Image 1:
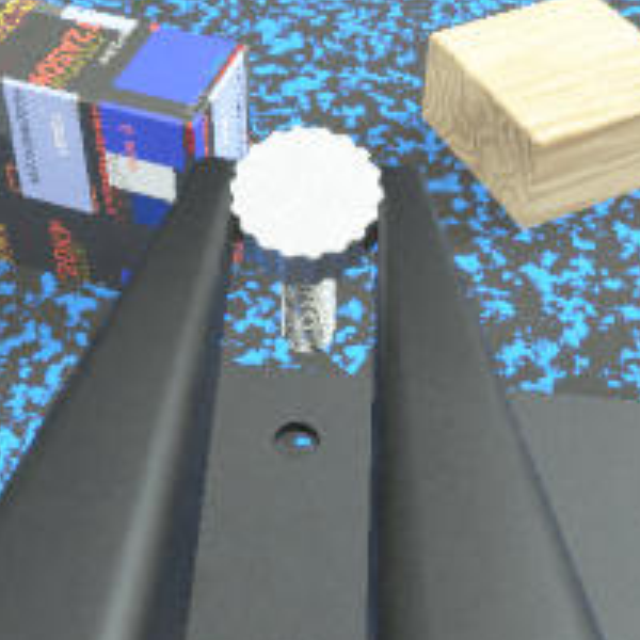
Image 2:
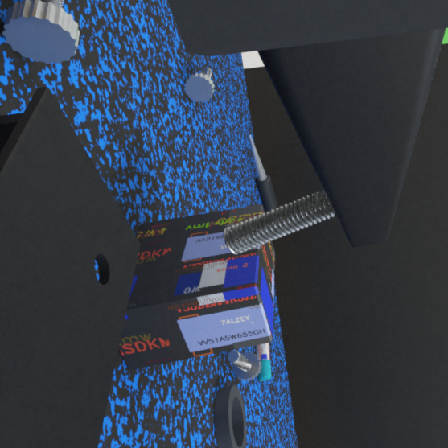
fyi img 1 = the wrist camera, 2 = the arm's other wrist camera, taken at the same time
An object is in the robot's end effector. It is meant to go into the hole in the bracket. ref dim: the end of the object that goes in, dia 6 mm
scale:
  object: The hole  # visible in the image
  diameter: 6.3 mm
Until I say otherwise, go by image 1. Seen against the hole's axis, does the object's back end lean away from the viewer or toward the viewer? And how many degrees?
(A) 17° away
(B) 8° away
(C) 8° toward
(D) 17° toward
D
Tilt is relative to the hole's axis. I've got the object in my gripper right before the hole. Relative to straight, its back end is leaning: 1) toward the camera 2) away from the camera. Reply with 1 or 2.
1
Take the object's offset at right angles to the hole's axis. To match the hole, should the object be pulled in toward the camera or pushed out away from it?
Pushed out
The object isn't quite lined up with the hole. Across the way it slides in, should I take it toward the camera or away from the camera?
away
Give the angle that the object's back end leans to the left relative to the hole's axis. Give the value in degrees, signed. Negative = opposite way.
1
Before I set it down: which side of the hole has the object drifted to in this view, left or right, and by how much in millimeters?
Right, 1 millimeter
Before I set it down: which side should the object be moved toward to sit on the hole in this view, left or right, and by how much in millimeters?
Left, 1 millimeter
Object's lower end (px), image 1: [308, 331]
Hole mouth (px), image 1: [296, 440]
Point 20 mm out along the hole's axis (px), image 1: [297, 343]
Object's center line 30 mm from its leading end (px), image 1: [306, 203]
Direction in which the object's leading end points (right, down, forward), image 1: [0.02, 0.49, 0.87]
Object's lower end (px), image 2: [231, 241]
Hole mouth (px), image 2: [102, 269]
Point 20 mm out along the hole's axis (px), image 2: [205, 251]
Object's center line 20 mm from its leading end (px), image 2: [322, 205]
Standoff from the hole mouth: 26 mm
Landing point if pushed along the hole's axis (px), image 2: [92, 264]
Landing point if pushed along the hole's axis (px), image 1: [305, 462]
